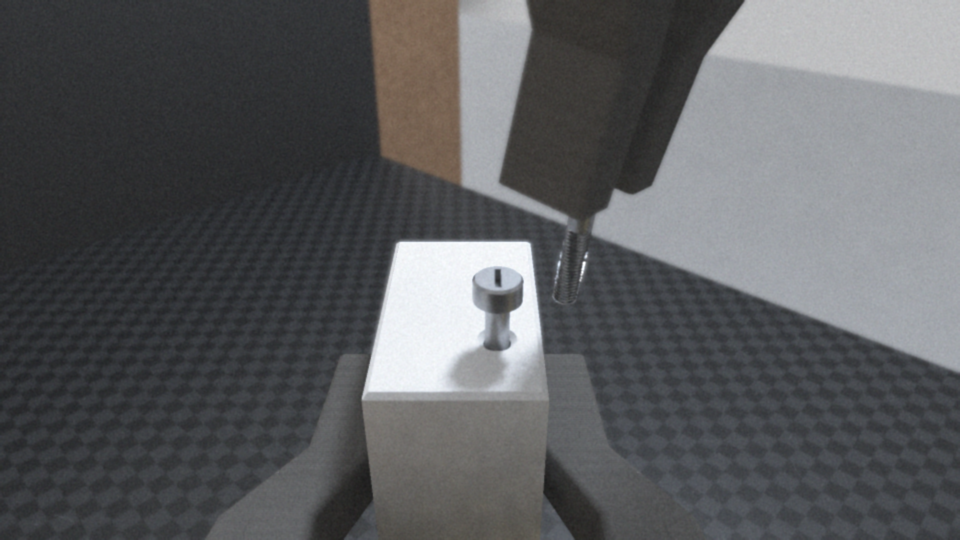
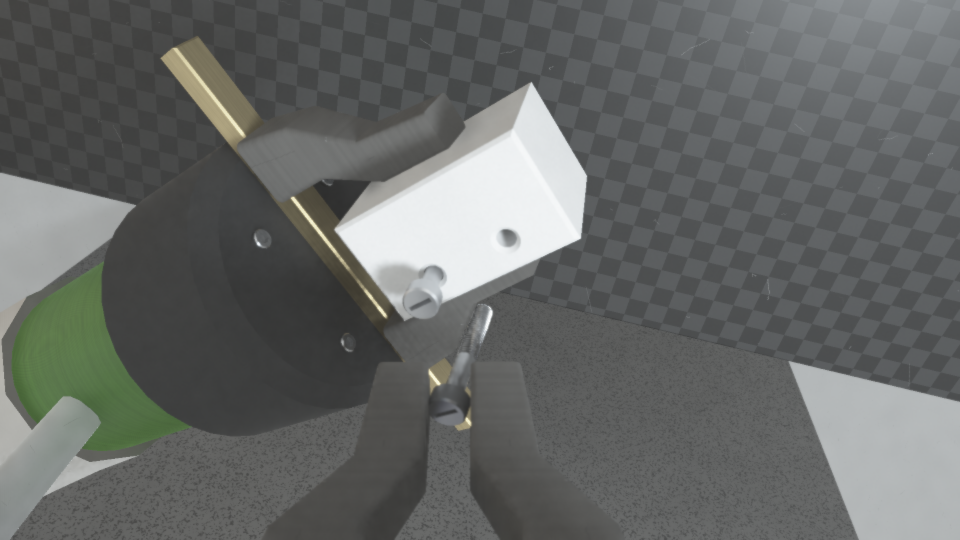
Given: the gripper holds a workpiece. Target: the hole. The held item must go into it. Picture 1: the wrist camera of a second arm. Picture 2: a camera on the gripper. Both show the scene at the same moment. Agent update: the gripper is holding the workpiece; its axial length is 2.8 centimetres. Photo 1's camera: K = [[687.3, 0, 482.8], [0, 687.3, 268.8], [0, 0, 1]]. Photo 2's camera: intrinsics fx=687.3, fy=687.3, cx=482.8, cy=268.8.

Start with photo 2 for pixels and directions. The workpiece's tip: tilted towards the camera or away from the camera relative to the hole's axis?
towards
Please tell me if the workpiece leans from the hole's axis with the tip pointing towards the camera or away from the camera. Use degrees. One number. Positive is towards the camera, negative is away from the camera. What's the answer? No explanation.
+10
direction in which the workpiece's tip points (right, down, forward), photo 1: [-0.08, 0.76, 0.64]
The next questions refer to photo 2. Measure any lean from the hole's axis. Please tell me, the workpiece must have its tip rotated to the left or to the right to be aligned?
To the left.
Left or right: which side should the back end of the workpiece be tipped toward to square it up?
Right
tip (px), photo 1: [564, 297]
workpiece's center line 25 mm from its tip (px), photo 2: [450, 400]
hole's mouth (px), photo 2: [505, 240]
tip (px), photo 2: [483, 310]
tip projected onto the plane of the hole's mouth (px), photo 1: [563, 313]
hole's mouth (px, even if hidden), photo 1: [495, 275]
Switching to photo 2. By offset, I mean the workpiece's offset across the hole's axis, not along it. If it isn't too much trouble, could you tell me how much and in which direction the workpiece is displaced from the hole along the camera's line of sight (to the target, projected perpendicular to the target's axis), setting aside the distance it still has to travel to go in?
16.0 mm away from the camera
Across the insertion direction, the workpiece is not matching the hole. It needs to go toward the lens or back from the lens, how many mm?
Toward the lens, 16.0 mm.
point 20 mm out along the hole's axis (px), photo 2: [490, 292]
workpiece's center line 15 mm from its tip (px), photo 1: [580, 222]
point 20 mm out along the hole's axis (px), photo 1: [496, 171]
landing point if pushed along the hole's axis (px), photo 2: [486, 302]
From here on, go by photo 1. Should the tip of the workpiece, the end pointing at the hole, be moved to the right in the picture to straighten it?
Yes
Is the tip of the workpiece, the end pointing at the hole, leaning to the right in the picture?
No
